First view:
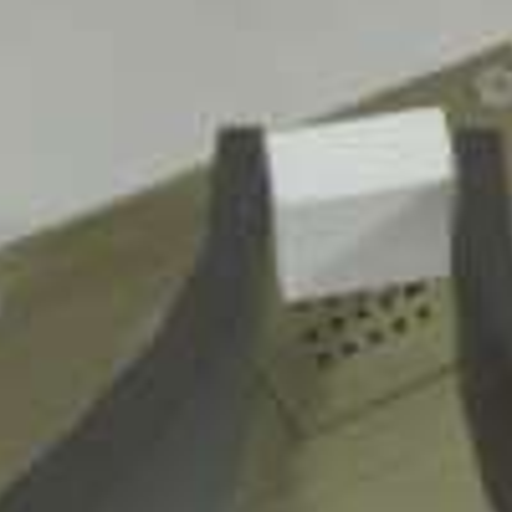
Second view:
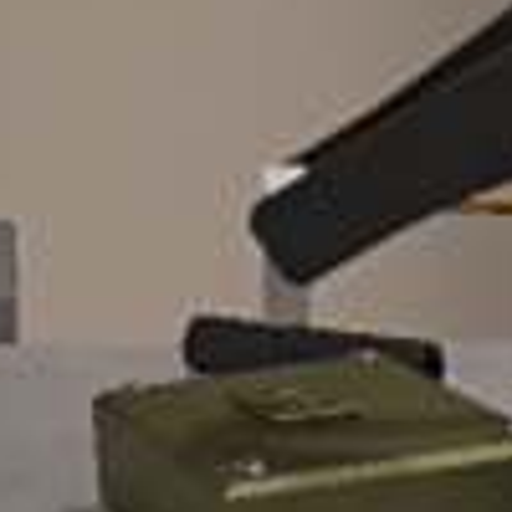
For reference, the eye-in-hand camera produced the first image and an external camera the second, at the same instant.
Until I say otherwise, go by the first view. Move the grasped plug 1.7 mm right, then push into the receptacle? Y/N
No. Tilt the grasped plug's back end 6° right and 6° to the far side, pivoting on its tip. Turn it 18° counterclockwise, as seen from its back end. Then make that move, and push it straight in.

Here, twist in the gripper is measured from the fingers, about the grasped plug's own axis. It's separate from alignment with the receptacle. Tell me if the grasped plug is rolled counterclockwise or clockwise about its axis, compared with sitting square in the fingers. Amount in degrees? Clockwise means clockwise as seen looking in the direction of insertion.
Counterclockwise, 10°
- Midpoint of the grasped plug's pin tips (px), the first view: (359, 283)
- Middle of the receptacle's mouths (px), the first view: (368, 323)
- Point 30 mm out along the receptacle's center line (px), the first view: (418, 155)
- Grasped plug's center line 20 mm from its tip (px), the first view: (359, 182)
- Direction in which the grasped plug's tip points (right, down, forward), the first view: [0.00, 0.54, 0.84]
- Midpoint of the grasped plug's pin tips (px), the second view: (286, 348)
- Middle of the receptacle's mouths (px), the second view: (292, 397)
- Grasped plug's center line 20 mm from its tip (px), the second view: (284, 213)
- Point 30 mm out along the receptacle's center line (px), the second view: (279, 190)
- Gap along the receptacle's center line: 7.6 mm
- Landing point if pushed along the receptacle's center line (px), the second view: (289, 400)
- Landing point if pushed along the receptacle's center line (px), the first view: (348, 321)
